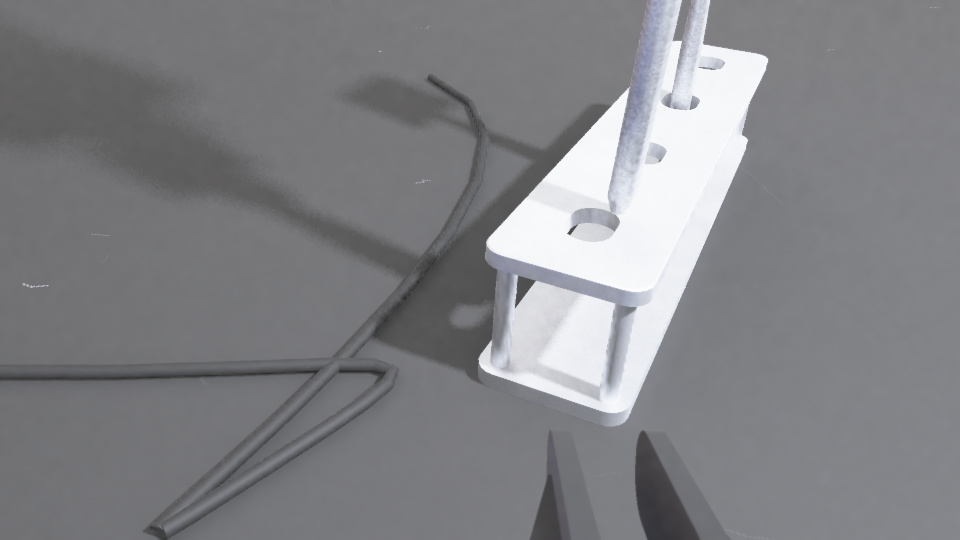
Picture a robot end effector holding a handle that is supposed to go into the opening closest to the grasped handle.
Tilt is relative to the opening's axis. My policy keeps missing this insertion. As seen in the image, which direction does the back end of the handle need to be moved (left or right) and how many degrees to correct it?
Left, 2.5 degrees
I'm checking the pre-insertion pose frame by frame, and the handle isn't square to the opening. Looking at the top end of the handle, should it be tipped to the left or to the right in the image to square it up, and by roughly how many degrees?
To the left, about 2.5°
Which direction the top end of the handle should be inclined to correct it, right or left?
It should be inclined to the left.
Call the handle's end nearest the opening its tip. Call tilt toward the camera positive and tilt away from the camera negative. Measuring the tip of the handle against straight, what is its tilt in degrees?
+2.2°
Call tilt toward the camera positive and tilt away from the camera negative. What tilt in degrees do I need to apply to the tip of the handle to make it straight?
-2.2°
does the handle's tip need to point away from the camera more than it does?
yes
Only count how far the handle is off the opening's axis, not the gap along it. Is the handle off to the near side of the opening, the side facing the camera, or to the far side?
far
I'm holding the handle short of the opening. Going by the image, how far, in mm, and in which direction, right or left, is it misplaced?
6 mm, right
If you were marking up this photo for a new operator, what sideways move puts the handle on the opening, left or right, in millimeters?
Left, 6 mm
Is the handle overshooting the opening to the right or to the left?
right
